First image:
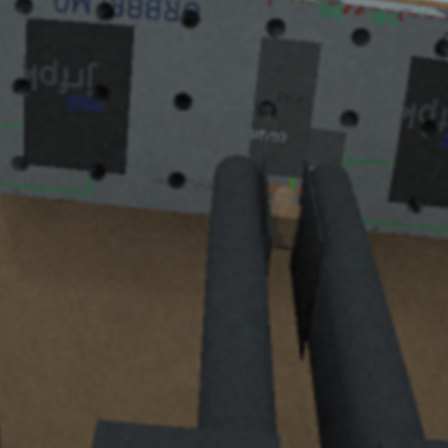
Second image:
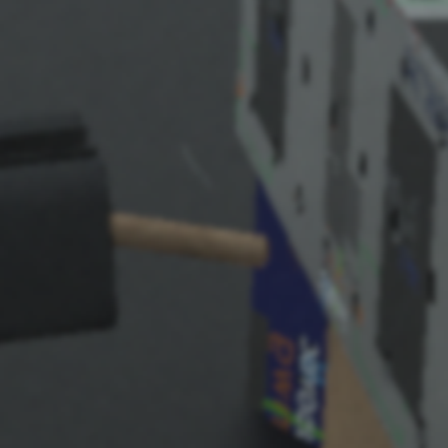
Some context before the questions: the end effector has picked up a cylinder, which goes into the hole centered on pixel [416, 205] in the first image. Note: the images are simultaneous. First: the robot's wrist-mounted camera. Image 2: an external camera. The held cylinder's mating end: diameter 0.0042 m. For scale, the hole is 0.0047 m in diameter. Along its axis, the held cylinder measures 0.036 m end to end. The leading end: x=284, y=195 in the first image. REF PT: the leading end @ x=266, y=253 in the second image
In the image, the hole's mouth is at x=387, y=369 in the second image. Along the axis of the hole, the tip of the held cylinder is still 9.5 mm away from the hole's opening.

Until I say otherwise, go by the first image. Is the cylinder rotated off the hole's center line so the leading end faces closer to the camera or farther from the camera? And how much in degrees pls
farther, 10 degrees

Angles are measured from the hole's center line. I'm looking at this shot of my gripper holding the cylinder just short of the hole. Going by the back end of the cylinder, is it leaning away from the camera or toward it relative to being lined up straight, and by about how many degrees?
Toward the camera, 10°
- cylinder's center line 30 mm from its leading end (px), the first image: x=280, y=224
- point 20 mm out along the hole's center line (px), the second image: x=229, y=374
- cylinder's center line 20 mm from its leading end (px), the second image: x=120, y=230
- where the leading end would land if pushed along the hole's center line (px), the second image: x=336, y=251
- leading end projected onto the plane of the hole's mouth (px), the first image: x=283, y=181

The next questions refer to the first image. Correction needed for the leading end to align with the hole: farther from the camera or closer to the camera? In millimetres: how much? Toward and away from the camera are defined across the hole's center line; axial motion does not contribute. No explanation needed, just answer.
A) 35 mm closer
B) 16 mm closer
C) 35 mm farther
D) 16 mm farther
D

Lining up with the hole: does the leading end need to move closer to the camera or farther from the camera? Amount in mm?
farther, 16 mm
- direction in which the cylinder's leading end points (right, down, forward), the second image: [0.98, 0.16, 0.14]
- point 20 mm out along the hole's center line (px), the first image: x=431, y=238
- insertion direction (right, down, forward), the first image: [0.03, -0.35, 0.94]
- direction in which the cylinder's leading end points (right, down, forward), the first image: [0.09, -0.19, 0.98]
